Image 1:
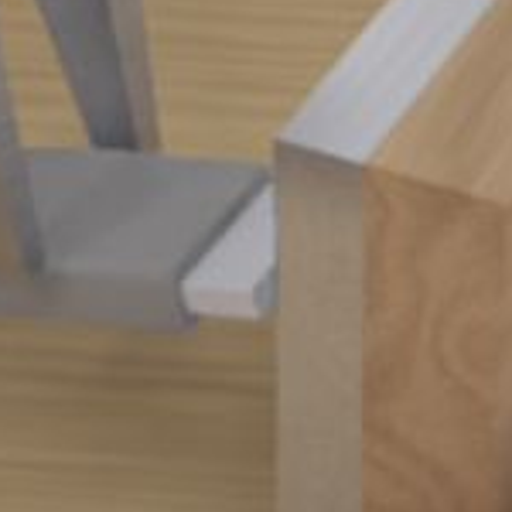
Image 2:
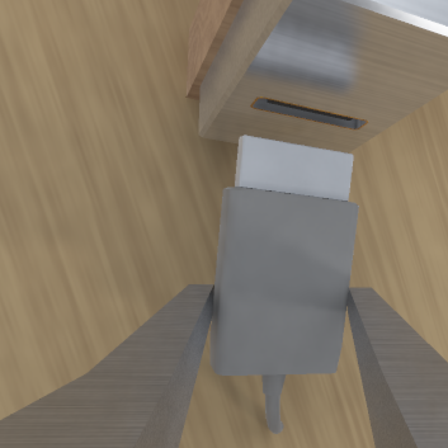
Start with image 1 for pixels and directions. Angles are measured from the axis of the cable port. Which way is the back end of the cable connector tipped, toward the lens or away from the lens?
Away from the lens
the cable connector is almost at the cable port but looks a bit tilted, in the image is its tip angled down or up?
its tip is angled up.
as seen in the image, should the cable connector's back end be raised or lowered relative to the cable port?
it should be raised.
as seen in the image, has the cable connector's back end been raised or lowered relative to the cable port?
it's been lowered.
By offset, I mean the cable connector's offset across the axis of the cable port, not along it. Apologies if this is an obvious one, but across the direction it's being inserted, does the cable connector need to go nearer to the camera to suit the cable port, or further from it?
nearer
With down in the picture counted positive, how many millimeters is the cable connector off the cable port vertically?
-2 mm
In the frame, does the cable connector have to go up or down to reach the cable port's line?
It has to go down in the frame.
